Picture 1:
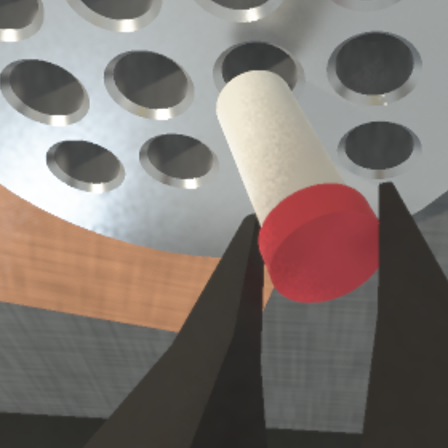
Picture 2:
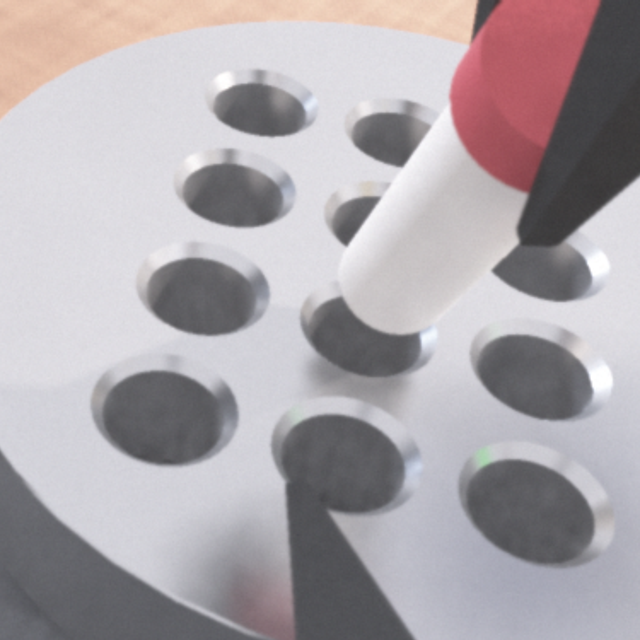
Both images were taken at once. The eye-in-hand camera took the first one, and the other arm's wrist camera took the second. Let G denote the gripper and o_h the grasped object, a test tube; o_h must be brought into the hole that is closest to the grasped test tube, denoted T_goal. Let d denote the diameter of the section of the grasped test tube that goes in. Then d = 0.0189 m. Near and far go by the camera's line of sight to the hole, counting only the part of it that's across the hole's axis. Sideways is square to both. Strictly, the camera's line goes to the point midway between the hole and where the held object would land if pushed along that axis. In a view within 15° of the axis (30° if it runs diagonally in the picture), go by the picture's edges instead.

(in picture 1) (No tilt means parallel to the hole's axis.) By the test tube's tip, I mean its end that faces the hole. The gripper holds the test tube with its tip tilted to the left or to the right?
The tip is tilted to the left.

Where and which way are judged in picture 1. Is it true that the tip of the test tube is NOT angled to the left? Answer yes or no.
no

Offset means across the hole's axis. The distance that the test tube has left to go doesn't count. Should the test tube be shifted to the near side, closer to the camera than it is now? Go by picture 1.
No

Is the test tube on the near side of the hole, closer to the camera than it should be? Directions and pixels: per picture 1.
Yes

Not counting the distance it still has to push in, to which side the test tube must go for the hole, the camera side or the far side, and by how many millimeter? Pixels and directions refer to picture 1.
To the far side, 1.0 mm.

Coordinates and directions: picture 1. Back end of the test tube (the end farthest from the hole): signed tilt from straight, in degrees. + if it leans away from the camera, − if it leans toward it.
-14°

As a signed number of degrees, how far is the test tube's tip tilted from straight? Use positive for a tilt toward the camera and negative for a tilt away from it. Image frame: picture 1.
-14°
